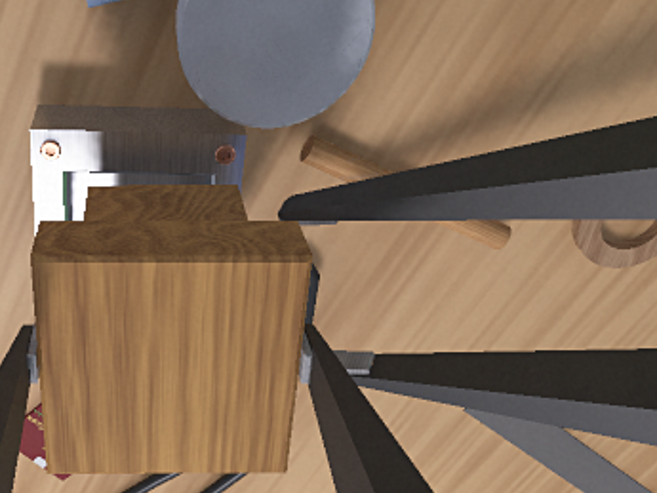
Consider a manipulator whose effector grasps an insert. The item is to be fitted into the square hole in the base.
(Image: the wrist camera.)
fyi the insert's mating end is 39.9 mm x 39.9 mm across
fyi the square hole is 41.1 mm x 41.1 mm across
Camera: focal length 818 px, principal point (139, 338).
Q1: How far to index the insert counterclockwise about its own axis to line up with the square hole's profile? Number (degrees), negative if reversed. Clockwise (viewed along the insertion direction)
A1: -1
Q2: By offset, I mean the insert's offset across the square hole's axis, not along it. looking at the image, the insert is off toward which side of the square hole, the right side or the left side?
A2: the right side
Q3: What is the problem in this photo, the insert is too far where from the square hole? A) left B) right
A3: B
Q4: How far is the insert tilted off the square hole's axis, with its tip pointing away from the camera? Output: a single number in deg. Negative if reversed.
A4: +4
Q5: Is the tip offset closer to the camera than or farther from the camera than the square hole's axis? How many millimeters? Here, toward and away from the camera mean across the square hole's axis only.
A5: closer, 3.4 mm
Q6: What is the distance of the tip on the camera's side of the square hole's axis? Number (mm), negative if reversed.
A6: +3.4
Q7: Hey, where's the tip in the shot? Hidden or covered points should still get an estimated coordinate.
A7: (161, 251)
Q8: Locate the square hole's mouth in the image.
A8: (137, 240)
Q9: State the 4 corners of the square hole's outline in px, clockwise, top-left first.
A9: (65, 173), (211, 177), (201, 300), (69, 297)
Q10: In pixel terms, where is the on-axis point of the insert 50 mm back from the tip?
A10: (167, 344)
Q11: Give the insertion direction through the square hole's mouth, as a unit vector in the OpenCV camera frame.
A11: [0.00, -0.58, 0.82]
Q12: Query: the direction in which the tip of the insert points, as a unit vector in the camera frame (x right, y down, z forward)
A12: [0.00, -0.52, 0.86]
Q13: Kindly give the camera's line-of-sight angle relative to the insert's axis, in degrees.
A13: 25°
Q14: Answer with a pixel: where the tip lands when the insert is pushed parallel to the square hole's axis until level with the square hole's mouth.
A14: (161, 229)
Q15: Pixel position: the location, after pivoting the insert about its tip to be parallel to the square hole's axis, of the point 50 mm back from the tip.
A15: (166, 358)
